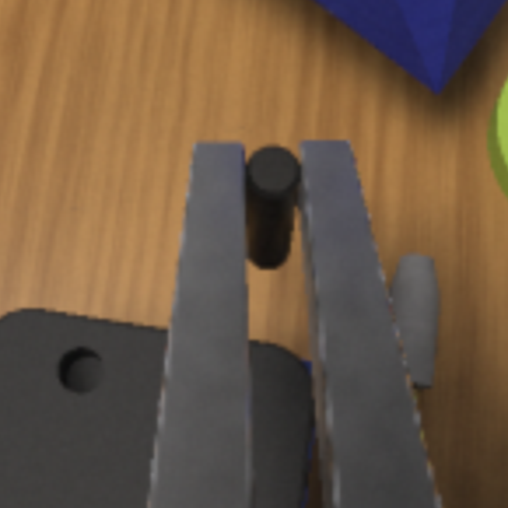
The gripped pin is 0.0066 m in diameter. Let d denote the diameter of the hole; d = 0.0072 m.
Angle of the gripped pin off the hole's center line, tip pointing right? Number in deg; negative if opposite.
0
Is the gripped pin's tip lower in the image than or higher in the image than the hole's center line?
Higher
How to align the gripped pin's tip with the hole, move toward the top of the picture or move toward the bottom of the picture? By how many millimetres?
Down, 17.4 mm
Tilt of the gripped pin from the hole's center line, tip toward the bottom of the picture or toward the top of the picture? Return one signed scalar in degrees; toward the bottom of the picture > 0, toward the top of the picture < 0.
0
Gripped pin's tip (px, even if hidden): (267, 249)
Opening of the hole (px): (80, 370)
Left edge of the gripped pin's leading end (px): (249, 249)
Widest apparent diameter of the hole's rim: 47 px
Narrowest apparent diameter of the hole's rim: 46 px
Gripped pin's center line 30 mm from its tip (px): (272, 186)
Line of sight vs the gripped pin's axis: 15 deg
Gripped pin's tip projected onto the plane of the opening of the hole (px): (266, 264)
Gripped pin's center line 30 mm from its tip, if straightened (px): (272, 186)
